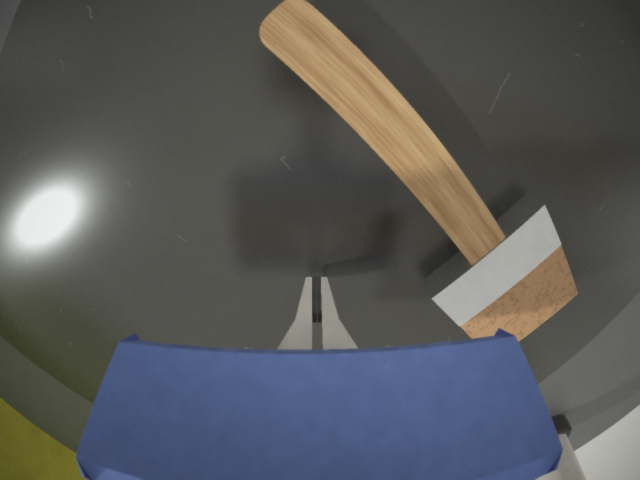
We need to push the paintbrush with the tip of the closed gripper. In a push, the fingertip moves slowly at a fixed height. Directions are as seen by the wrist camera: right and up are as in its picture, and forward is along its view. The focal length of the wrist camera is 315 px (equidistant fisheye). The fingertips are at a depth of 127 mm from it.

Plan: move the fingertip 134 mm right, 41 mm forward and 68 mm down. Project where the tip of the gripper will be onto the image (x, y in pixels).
(520, 367)

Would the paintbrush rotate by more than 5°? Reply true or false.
false

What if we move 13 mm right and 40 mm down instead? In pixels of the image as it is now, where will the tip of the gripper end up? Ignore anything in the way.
(346, 371)

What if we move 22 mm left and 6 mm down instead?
(262, 295)
